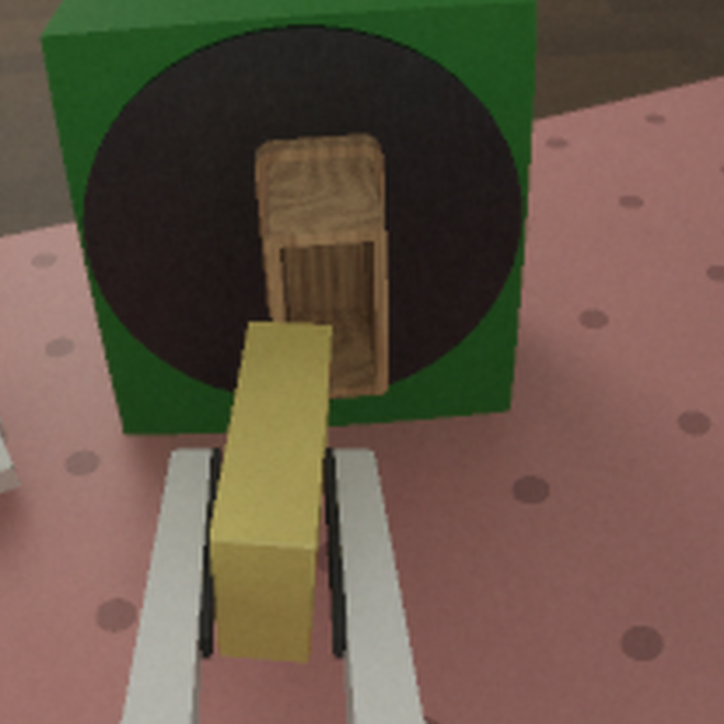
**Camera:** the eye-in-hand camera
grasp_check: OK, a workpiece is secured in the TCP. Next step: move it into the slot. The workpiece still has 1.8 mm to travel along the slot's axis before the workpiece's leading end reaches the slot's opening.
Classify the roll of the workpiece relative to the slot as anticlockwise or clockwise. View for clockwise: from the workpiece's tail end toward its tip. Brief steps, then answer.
Across its tip, its midline runs from (250, 385) to (329, 390)
Matched to the slot, that would run from (251, 387) to (329, 387)
So it's rolled about 4° clockwise
So: clockwise
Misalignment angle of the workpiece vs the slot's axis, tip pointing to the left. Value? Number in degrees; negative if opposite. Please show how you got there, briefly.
Tip at (289, 387)
30 mm back along its center line: (273, 525)
If it were straight, that would be at (292, 525)
The difference has a component of 19.7 px to the left
At about 7.0 px/mm, that's 19.7 / 7.0 = 2.8 mm
Its tail end leans asin(2.8 / 30) = 5° that way, so its tip points to the right
So: -5
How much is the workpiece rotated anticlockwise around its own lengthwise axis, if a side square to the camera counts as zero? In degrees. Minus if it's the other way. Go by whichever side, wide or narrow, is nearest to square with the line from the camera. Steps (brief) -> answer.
Across its tip, its midline runs from (250, 385) to (329, 390)
Square to the camera, that would run from (250, 383) to (328, 392)
So it's rolled about 4° anticlockwise
So: 4
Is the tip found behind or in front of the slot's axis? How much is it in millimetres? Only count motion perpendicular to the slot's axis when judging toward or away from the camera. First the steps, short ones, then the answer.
Tip at (289, 387), slot at (330, 321)
Gap along the axis ≈ 1.8 mm
Pushed straight in, it lands at (289, 380)
Its miss has a component of 57.5 px away from the viewer
Scale that way ≈ 4.61 px/mm
Offset = 57.5 / 4.61 = 12.5 mm
So: behind, 12.5 mm
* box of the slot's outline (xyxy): [279, 241, 376, 391]
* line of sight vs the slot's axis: 38°
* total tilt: 5°
